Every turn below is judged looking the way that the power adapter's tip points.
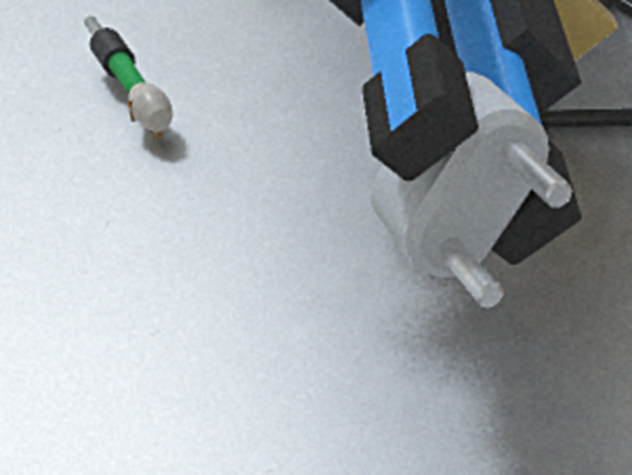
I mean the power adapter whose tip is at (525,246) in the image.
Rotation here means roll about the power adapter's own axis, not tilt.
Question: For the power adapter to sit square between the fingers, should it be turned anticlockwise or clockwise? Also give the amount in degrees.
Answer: 10° anticlockwise
